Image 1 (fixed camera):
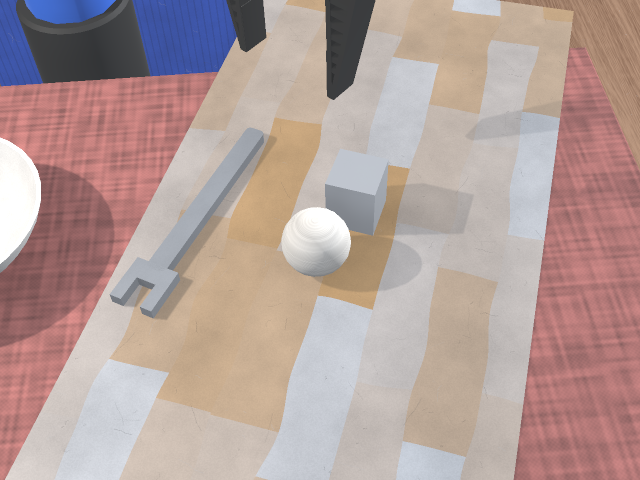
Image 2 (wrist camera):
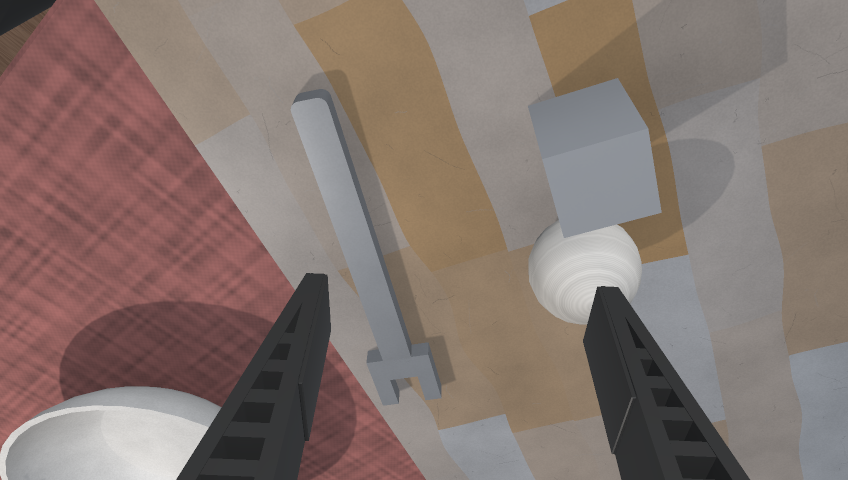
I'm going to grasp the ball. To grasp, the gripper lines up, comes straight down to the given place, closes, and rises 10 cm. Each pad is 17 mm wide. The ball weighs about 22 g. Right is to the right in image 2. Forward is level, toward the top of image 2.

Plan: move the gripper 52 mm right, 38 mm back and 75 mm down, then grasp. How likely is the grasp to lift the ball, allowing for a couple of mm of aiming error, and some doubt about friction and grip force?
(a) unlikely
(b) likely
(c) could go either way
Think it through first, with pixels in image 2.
Open fingertips: (509, 245) and (676, 252)
Their height above the table: 22 mm
Way in: clear.
The fingers overlap it by 19 mm from their tips.
Width at the pads: 39 mm
Once gripped, the pads press on it about 15° from head-on.
Weight: about 22 g
Center of mass: (583, 269), 11 mm horizontally from the middle of where it's gripped
The pads can hold that.
Answer: b

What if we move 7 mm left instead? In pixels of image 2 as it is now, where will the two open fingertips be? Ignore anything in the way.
(299, 302) and (559, 313)

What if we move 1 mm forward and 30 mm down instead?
(344, 224) and (569, 235)
